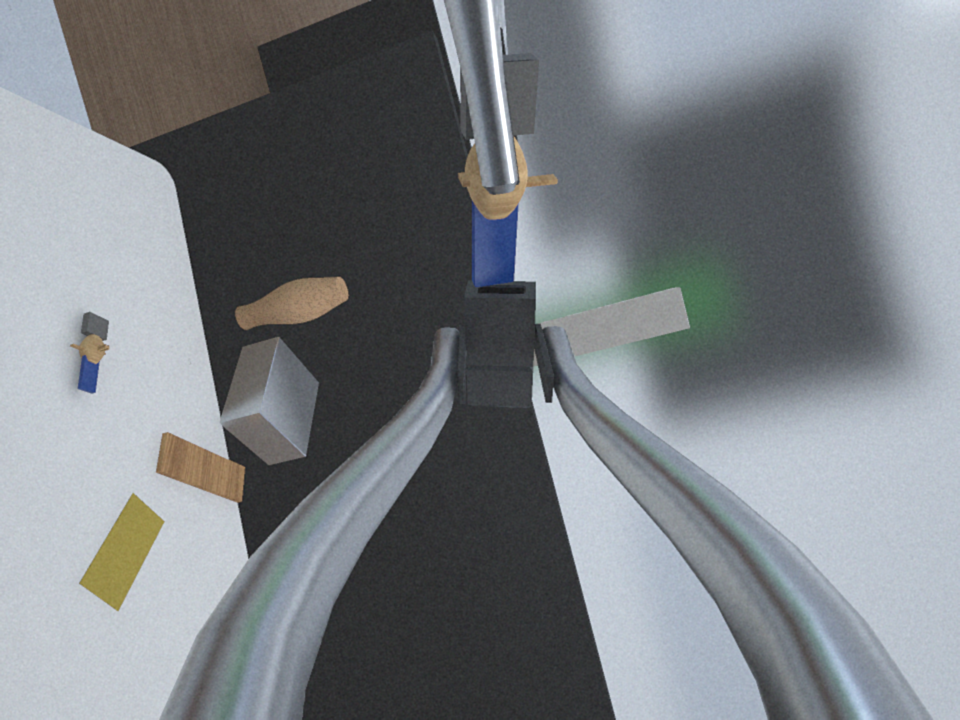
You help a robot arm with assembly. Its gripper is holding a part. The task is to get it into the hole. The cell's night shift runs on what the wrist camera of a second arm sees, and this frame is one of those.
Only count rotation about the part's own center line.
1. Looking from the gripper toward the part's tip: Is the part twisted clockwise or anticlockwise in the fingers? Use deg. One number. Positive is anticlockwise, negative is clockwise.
18

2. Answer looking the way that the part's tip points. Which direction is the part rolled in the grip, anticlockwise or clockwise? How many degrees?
18° anticlockwise

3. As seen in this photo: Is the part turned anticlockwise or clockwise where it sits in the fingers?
anticlockwise
